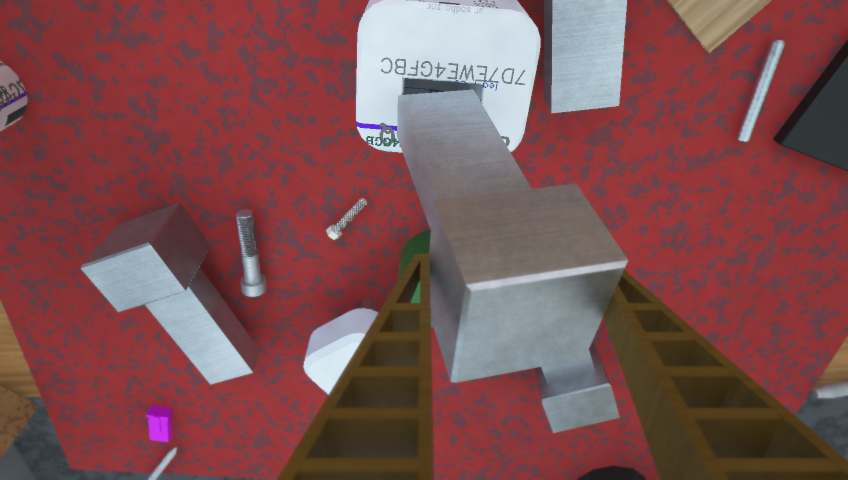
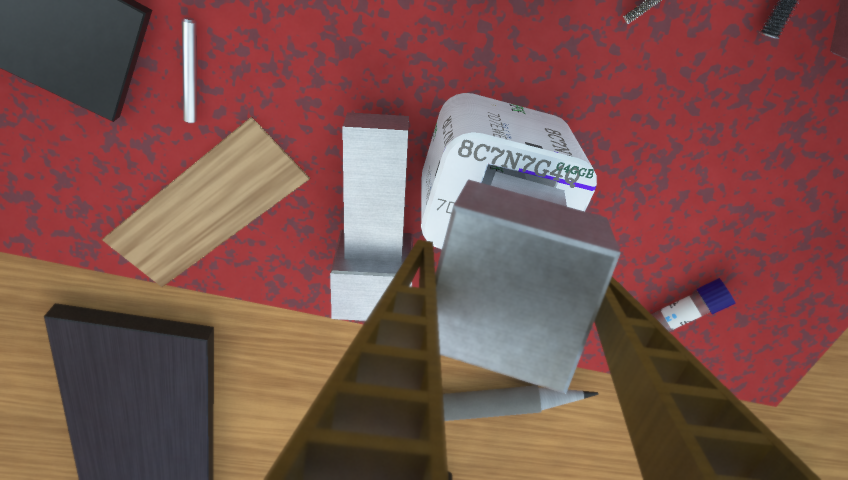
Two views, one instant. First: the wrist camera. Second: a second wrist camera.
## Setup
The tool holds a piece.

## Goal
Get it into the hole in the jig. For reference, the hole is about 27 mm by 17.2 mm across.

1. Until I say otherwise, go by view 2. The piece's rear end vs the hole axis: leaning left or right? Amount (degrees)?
Left, 6°
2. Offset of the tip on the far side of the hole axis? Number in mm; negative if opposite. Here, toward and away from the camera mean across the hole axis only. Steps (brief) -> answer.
View 2: tip at (523, 201), hole at (515, 193)
View 1: tip at (434, 113), hole at (441, 106)
Let g be the gap along the axis, d the offset away from view 2's camera, and s the offset to the right in view 2
s ≈ 2.2 mm
In view 2 it looks 3.7 mm out along the axis: 0.49 g + 0.87 d - 0.01 s = 3.7
In view 1 it looks 2.1 mm out along the axis: 0.34 g - 0.86 d + 0.39 s = 2.1
Solving: g = 6.0 mm, d = 0.9 mm
Answer: 0.9
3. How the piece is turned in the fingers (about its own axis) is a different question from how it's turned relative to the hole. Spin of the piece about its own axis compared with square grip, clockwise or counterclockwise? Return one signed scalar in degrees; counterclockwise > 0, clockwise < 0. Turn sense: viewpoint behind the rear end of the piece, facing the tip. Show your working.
Across its tip, its midline runs from (490, 191) to (557, 210)
Square in the fingers, that would run from (489, 193) to (558, 208)
So it's rolled about 3° clockwise
Answer: -3
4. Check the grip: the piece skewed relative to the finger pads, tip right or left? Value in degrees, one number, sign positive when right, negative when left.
14
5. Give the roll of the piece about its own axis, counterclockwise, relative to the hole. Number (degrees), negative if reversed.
3
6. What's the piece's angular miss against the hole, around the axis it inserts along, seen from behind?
3 degrees counterclockwise
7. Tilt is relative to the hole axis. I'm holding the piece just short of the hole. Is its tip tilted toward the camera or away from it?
Away from the camera.
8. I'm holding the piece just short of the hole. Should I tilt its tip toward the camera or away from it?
Toward the camera.
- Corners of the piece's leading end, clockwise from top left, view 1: (397, 95), (473, 89), (468, 130), (397, 136)
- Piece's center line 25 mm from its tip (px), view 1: (454, 157)
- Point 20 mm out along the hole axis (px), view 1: (442, 128)
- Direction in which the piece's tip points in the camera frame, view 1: [-0.23, -0.69, 0.69]
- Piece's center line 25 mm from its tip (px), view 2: (521, 220)
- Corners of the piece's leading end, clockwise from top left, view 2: (495, 171), (564, 190), (550, 230), (484, 211)
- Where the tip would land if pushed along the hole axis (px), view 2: (521, 193)
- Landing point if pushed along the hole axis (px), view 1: (434, 107)
